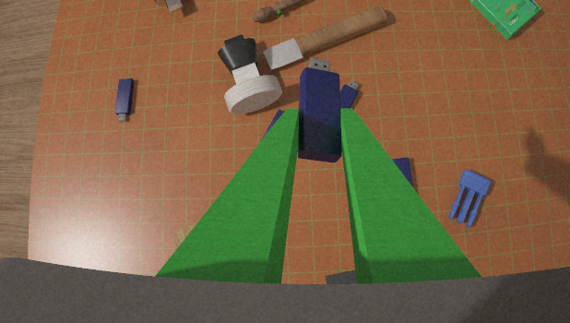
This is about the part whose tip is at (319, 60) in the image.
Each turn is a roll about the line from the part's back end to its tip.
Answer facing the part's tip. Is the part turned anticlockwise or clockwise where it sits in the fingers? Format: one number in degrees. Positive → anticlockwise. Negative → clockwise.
19

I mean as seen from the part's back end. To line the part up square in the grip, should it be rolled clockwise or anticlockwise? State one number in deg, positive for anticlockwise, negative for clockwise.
19

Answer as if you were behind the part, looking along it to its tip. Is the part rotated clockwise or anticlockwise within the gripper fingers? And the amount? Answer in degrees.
19° clockwise

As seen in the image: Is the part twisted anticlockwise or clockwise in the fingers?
Clockwise
